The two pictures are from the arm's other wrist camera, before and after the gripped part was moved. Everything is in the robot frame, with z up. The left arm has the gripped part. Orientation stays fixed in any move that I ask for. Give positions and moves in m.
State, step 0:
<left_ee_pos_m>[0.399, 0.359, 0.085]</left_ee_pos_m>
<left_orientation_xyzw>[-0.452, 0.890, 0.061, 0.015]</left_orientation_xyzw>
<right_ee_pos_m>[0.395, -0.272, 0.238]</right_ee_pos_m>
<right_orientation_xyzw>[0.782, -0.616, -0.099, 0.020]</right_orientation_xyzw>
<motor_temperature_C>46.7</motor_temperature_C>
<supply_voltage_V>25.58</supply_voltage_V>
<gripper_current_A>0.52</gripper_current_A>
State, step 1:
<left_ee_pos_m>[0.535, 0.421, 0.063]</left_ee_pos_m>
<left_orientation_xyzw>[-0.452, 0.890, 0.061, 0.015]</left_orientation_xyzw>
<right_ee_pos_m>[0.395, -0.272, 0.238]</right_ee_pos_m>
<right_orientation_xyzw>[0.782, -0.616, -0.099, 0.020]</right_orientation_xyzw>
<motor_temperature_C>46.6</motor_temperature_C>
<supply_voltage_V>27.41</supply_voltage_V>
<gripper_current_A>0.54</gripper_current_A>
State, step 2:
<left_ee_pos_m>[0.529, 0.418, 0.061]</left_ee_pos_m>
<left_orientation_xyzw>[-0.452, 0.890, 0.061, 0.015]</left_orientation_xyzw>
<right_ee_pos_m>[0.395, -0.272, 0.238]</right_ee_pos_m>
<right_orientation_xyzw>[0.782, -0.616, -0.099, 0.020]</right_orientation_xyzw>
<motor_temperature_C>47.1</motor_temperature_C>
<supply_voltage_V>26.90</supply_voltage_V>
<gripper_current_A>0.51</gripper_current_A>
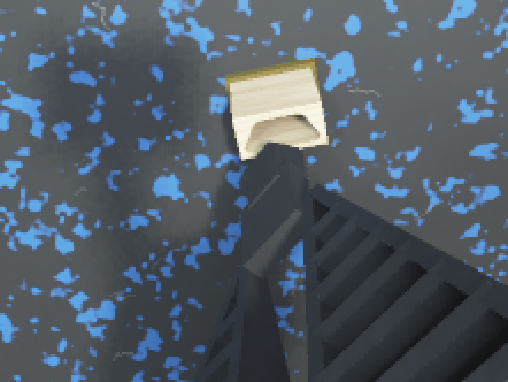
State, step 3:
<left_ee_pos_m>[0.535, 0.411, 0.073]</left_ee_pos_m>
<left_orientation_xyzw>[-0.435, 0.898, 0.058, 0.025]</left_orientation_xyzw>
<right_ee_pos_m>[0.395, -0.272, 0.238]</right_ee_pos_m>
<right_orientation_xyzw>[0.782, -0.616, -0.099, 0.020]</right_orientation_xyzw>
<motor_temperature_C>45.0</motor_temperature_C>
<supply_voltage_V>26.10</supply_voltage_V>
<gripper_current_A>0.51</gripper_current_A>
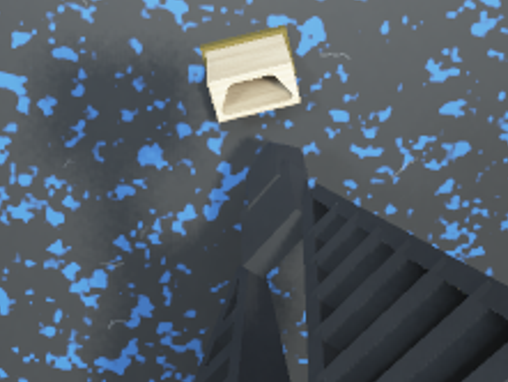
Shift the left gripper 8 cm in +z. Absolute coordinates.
[0.535, 0.411, 0.153]
